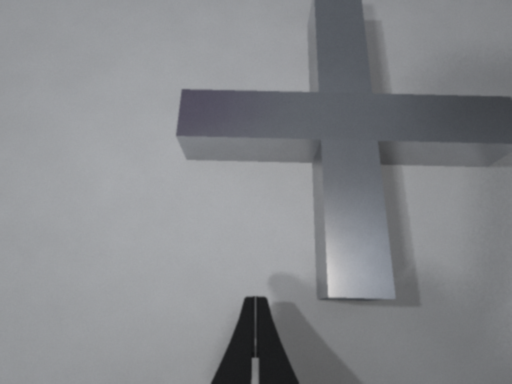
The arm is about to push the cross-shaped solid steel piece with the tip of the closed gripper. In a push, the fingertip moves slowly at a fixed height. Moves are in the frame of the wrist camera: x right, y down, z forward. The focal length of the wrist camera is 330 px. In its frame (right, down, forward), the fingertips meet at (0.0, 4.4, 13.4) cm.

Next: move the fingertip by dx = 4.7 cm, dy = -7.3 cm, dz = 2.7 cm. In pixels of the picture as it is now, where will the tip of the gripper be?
(352, 131)

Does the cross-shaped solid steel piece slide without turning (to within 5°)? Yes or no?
No
